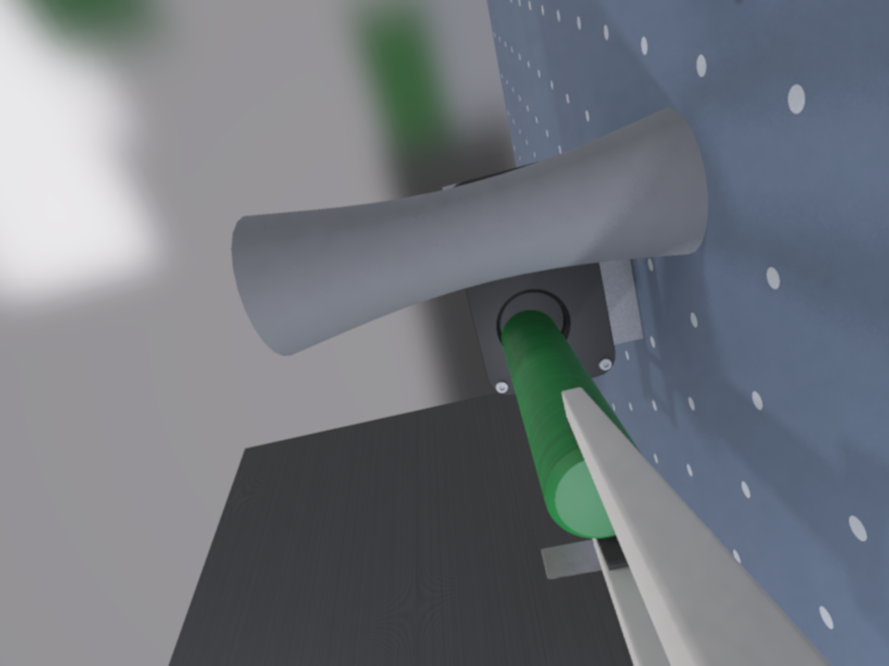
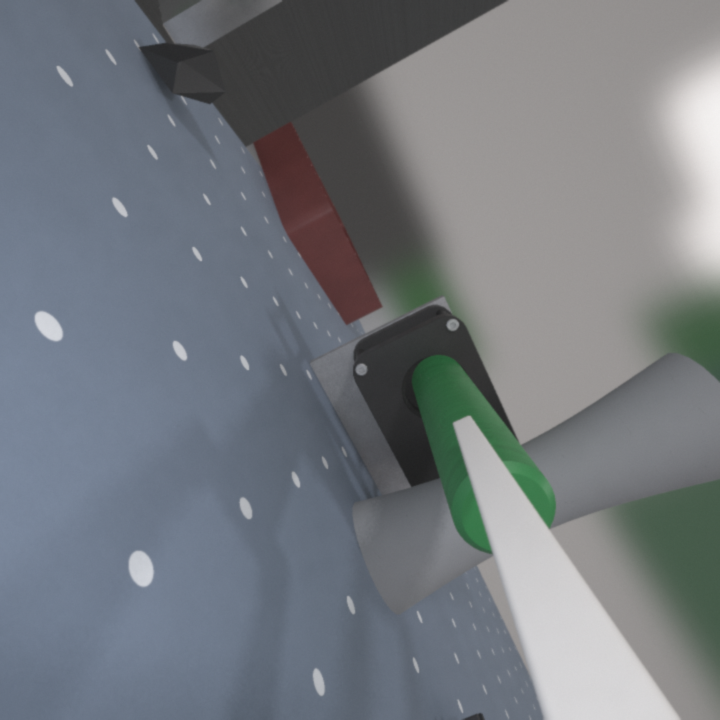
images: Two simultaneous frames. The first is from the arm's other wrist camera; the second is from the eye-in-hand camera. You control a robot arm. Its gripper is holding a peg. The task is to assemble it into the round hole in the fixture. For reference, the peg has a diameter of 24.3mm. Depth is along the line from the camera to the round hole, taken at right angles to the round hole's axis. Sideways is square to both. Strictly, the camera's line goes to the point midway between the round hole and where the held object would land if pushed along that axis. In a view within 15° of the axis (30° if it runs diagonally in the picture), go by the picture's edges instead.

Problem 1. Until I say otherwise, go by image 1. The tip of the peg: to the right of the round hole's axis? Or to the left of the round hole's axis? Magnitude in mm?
Left, 3.5 mm

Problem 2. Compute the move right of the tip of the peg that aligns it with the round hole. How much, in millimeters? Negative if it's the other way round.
3.5

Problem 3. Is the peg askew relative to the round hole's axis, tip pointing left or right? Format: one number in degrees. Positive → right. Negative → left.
0

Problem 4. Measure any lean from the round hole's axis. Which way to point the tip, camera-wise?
Away from the camera.

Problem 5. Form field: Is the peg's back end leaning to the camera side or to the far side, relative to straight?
The back end leans 2° to the far side.

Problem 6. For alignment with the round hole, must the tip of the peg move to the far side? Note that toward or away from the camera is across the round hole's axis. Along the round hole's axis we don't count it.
No

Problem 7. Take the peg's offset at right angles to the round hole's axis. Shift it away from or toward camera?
Toward

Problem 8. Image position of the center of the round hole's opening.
[533, 325]

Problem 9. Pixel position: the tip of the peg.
[529, 335]

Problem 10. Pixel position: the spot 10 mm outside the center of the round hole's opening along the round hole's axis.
[536, 331]

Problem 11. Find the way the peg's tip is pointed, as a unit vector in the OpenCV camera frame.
[0.02, -0.29, 0.96]

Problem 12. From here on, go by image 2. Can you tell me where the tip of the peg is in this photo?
[437, 379]

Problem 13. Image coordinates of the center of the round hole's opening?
[435, 388]

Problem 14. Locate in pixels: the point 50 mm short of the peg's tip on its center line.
[455, 414]

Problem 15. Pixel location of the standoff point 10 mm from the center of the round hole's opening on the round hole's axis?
[439, 395]

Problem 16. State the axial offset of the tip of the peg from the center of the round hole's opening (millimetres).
0.5 mm

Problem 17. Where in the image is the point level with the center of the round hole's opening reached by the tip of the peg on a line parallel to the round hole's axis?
[437, 379]

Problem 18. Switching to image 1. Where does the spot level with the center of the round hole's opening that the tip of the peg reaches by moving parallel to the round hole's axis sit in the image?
[528, 335]

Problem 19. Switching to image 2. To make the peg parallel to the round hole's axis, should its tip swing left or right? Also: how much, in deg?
Left, 1°

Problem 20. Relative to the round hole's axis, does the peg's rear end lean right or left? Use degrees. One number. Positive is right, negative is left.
-1

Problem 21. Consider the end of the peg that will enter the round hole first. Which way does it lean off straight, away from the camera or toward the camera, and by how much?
Away from the camera, 2°

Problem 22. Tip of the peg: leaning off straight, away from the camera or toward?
Away
